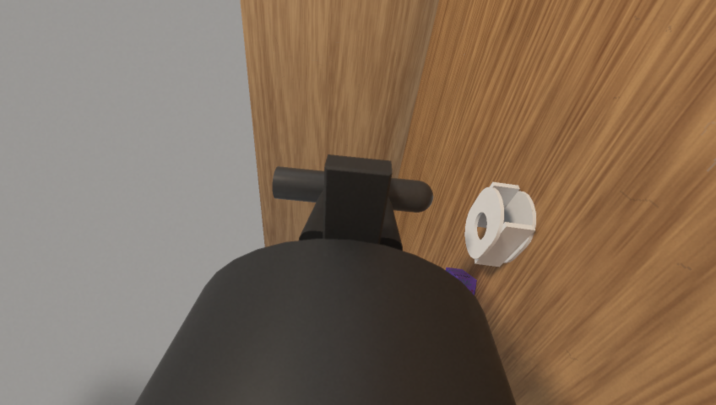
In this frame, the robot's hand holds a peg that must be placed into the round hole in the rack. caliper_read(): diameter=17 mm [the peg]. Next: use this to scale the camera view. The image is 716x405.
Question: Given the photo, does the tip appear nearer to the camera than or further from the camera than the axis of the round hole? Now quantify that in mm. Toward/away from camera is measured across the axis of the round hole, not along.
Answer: 24.3 mm nearer

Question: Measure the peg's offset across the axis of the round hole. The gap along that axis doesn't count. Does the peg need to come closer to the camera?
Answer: No.

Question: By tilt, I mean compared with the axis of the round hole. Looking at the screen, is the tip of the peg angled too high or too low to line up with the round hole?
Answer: Too high
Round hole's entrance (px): [480, 226]
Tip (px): [432, 198]
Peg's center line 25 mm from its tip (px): [385, 193]
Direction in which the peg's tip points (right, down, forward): [1.00, 0.10, 0.01]
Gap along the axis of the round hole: 38.0 mm
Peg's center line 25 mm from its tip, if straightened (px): [385, 191]
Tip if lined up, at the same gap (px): [419, 217]
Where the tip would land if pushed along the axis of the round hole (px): [503, 207]
